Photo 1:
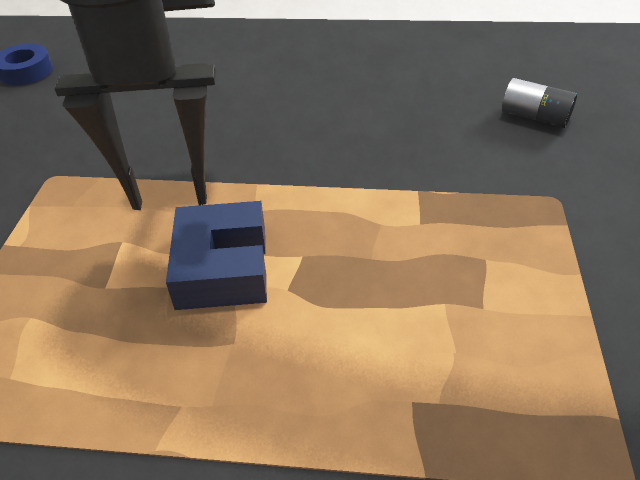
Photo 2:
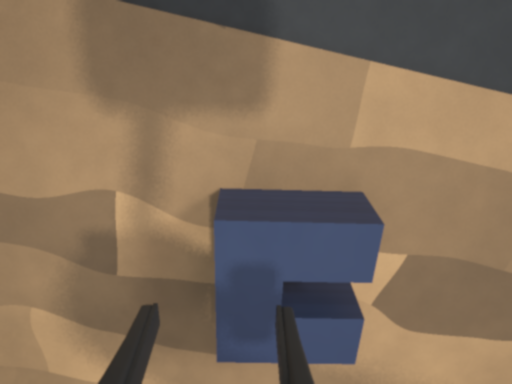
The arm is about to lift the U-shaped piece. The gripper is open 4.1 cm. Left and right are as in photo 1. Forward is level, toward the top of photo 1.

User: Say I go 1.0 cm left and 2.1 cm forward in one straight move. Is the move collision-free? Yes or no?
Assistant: Yes
